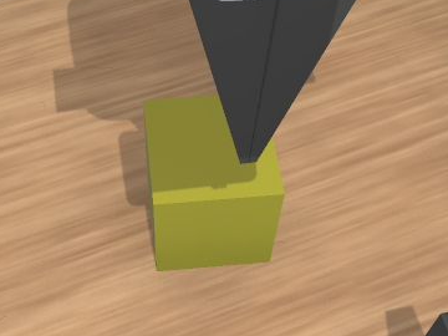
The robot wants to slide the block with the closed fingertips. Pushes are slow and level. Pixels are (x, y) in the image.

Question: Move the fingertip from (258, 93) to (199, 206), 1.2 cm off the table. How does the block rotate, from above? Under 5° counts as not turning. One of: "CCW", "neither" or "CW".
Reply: neither
